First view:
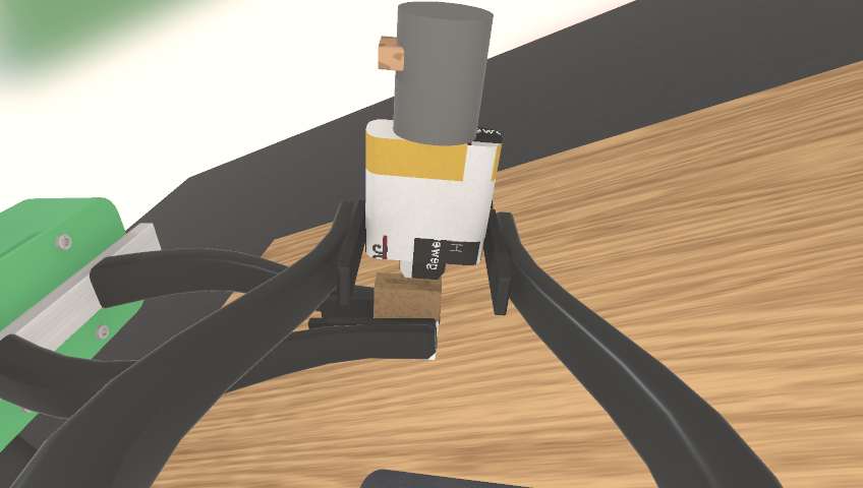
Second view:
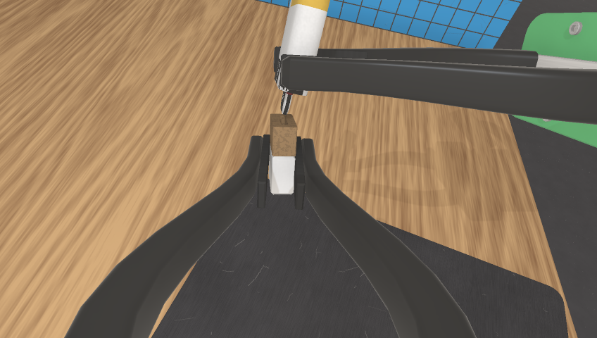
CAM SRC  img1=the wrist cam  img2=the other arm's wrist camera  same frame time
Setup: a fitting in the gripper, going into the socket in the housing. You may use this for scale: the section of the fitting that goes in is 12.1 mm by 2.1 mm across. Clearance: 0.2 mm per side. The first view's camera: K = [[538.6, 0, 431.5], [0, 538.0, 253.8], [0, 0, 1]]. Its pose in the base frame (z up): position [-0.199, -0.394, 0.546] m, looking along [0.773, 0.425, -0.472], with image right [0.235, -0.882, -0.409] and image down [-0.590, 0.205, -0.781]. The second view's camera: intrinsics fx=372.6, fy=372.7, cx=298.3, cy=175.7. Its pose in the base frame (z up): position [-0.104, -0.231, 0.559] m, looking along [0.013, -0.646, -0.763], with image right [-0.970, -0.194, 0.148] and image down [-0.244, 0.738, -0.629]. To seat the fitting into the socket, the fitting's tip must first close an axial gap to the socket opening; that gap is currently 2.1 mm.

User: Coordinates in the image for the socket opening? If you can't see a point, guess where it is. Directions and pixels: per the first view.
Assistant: (408, 281)

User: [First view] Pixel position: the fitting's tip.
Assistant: (421, 276)

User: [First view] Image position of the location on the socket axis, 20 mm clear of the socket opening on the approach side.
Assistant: (412, 214)

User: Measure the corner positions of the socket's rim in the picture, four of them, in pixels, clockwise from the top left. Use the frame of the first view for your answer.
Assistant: (386, 278), (431, 281), (431, 285), (385, 282)

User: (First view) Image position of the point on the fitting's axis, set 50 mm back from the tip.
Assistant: (437, 97)

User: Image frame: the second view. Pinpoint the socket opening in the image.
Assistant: (283, 120)

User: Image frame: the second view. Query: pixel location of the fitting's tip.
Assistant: (283, 111)

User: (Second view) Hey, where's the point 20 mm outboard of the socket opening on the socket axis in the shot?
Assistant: (285, 58)

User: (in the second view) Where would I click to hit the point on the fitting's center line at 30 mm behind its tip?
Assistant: (304, 19)

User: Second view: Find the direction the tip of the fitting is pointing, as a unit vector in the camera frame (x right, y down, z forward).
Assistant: [-0.23, 0.91, 0.34]

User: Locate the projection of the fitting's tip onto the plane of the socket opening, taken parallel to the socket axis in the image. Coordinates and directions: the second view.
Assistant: (283, 117)

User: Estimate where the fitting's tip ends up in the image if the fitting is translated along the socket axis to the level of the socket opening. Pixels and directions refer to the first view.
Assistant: (420, 283)

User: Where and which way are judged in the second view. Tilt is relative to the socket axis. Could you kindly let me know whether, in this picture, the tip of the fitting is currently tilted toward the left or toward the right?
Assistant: The tip is tilted toward the left.

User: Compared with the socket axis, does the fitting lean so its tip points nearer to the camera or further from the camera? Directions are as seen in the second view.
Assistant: Nearer

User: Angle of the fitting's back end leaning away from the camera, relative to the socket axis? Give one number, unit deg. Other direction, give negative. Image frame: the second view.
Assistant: 2

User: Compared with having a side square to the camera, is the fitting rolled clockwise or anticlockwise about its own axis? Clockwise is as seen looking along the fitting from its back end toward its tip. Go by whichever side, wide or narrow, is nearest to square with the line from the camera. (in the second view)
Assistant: Anticlockwise

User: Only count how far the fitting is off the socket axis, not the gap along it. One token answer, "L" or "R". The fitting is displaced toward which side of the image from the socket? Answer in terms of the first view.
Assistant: R

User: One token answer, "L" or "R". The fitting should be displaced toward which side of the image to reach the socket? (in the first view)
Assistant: L
